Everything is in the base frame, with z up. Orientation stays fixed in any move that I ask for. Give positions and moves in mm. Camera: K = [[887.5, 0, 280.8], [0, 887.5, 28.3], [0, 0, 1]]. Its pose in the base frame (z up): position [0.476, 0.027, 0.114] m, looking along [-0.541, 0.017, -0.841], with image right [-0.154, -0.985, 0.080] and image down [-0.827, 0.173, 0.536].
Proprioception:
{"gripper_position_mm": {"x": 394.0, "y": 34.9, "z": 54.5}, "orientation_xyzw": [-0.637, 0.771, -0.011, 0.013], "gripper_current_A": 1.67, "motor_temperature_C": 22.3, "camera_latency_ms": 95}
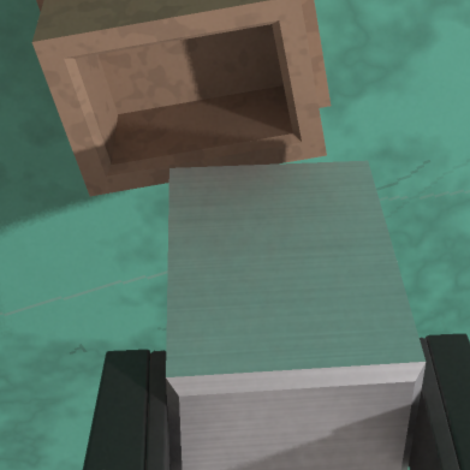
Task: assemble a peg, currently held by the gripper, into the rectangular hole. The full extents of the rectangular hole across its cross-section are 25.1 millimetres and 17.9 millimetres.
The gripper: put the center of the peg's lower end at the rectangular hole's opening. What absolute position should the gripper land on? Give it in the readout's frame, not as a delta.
{"x": 407.9, "y": 42.5, "z": 46.6}

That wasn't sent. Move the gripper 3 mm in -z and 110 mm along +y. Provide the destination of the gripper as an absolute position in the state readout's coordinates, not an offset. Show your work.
Now at {"x": 394.0, "y": 34.9, "z": 54.5}
Move by {"x": 0.0, "y": 110.0, "z": -3.0}
x: 394.0 + 0.0 = 394.0
y: 34.9 + 110.0 = 144.9
z: 54.5 - 3.0 = 51.5
Answer: {"x": 394.0, "y": 144.9, "z": 51.5}
